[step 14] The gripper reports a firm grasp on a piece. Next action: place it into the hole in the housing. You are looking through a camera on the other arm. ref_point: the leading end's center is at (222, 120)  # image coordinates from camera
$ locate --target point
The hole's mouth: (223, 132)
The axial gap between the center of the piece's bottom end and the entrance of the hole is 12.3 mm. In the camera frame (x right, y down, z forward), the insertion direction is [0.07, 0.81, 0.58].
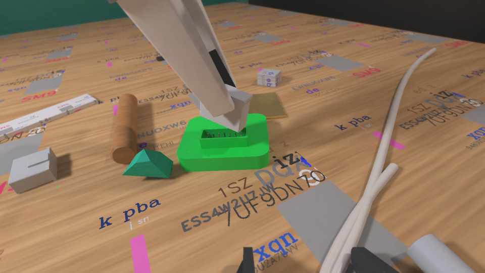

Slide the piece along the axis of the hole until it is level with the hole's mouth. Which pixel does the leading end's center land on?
(224, 135)
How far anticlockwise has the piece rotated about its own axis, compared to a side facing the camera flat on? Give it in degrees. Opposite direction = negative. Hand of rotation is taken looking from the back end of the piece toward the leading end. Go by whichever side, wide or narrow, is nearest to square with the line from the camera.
-29.3
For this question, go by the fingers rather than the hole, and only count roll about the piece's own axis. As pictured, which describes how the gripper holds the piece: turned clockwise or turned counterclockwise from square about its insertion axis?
It's held turned clockwise from square.
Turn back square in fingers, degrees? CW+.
-28.2°
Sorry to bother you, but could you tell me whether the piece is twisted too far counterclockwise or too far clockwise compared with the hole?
Clockwise
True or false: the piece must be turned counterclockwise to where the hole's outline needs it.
True
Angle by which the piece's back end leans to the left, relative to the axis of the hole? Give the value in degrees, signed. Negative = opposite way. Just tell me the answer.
-11.2
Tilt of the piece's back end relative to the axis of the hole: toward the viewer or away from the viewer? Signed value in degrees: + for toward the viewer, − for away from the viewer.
4.2
